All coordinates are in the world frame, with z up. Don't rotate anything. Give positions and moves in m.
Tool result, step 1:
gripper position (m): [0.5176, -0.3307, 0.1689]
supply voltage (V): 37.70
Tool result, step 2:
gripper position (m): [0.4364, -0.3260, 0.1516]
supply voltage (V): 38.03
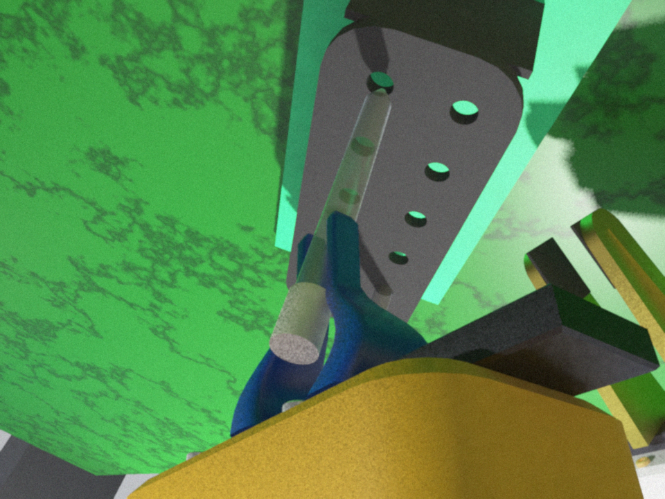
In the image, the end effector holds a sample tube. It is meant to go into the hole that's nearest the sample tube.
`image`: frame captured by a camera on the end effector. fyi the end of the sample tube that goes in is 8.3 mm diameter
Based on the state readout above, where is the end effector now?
[0.4364, -0.3260, 0.1516]
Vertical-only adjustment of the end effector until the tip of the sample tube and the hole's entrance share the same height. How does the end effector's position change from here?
[0.0000, 0.0000, -0.0022]
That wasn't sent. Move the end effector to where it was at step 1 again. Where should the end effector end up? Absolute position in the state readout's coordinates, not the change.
[0.5176, -0.3307, 0.1689]
